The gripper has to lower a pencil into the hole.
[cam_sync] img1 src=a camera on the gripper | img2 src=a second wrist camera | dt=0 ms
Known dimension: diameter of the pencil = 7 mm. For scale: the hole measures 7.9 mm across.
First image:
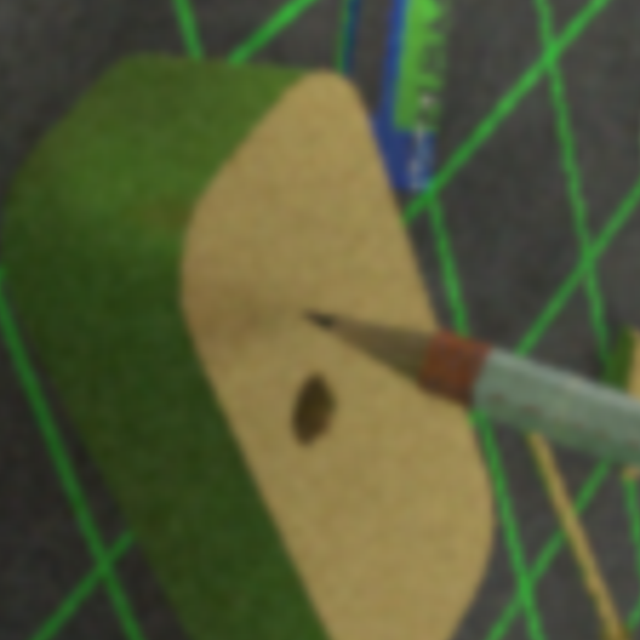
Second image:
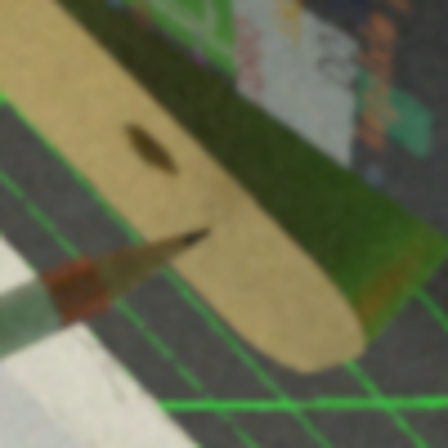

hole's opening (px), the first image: (314, 410)
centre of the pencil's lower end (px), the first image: (302, 313)
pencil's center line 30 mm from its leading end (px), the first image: (566, 409)
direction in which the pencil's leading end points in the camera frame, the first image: [-0.94, -0.31, 0.10]
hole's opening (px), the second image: (150, 151)
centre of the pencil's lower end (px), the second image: (210, 230)
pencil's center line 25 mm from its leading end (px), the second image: (15, 319)
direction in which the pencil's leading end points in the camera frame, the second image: [0.90, -0.40, 0.14]
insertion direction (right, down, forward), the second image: [0.70, -0.67, 0.25]
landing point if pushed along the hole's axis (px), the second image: (211, 228)
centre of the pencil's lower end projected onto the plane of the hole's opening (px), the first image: (300, 312)
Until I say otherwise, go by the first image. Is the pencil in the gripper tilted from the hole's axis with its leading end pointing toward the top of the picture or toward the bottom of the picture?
up
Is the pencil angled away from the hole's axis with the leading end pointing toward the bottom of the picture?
no
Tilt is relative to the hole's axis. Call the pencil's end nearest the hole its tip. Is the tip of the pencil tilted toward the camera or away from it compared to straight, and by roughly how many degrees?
Toward the camera, 18°
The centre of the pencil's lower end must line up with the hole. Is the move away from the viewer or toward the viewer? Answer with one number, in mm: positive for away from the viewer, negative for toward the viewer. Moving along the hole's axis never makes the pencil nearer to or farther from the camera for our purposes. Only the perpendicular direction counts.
6
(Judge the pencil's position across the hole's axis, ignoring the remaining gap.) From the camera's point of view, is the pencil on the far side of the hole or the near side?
The near side
